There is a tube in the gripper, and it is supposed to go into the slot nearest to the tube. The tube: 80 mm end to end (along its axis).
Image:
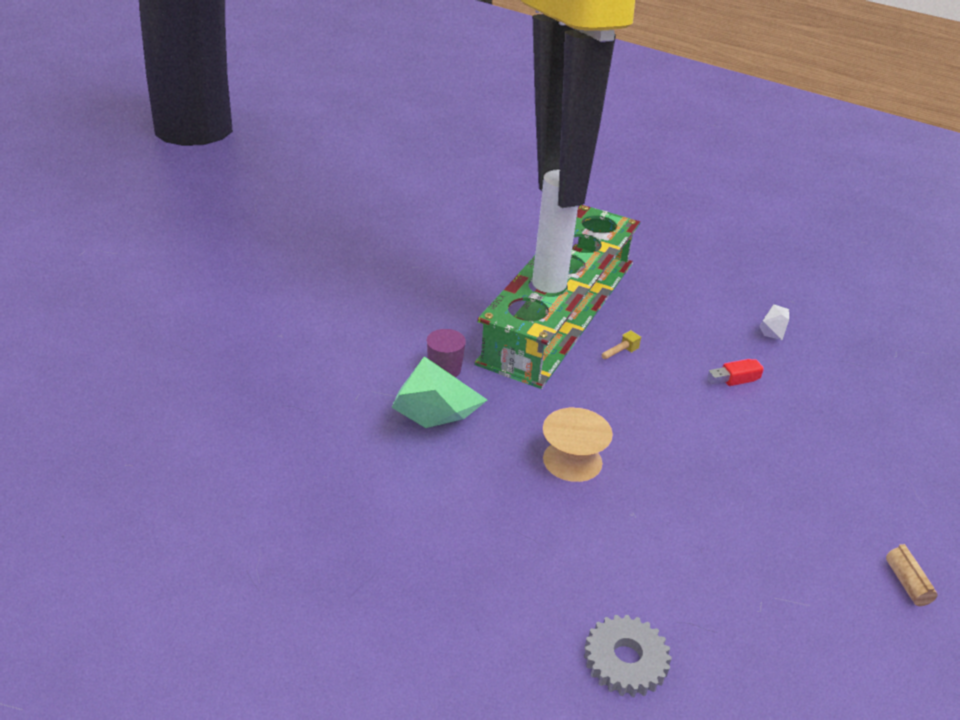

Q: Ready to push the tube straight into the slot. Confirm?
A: Yes. It's lined up and straight, so guide it straight in.
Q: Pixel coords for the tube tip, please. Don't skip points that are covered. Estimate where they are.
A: (549, 284)
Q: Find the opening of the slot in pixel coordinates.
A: (548, 285)
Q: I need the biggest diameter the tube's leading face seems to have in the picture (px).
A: 31 px
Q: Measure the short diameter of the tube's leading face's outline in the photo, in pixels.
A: 17 px
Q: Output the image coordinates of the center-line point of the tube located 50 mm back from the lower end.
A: (557, 220)
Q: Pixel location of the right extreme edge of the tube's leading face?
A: (564, 285)
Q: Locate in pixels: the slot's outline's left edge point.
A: (528, 283)
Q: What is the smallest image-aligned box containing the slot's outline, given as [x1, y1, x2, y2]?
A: [528, 274, 568, 296]
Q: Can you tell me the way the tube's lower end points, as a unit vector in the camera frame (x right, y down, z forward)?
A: [-0.06, 0.78, 0.62]
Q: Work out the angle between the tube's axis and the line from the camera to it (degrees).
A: 57°
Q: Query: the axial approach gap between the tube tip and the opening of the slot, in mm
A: 1.9 mm
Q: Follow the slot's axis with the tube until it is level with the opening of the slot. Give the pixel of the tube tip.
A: (549, 286)
